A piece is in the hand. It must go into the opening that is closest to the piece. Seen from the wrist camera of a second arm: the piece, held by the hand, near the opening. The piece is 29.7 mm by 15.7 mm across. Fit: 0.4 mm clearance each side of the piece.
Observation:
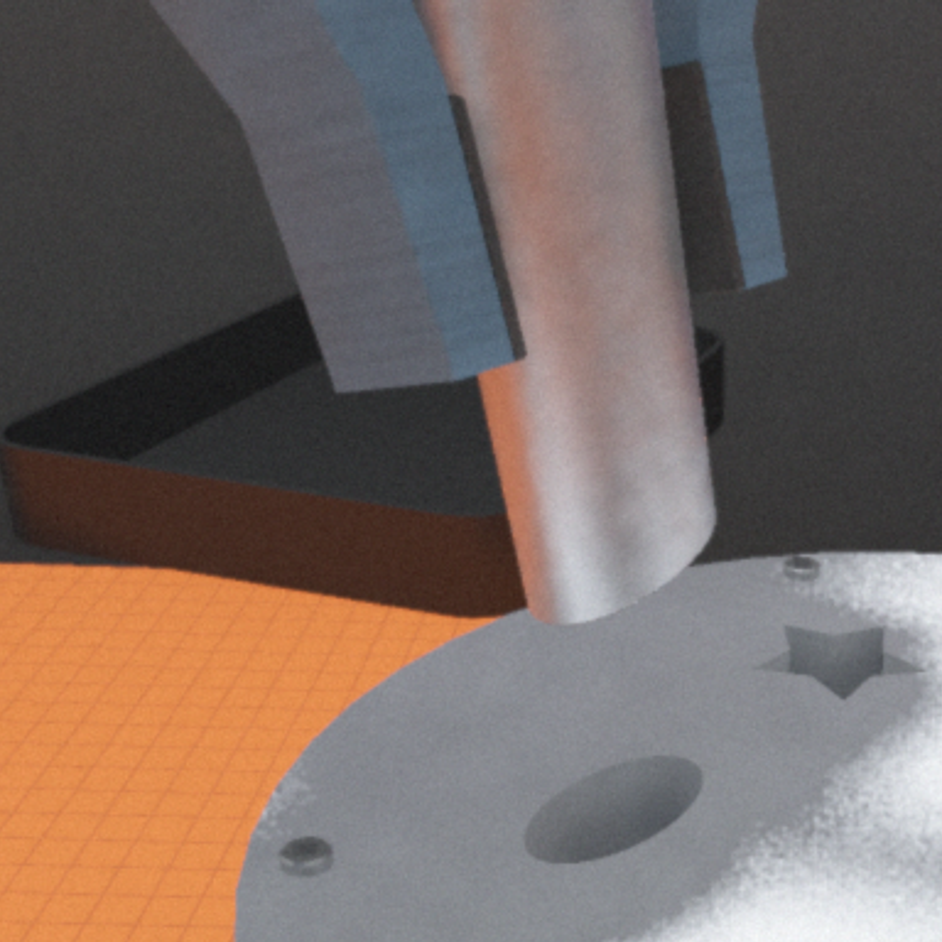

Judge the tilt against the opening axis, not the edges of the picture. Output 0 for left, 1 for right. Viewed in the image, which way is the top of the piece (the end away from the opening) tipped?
0

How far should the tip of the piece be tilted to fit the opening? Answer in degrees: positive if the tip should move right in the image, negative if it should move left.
-7°

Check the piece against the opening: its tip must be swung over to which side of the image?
Left

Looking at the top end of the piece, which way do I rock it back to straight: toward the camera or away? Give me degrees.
Away from the camera, 10°

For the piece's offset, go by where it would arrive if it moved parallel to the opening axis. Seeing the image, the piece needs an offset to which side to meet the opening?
The left

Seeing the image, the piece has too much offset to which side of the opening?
The right
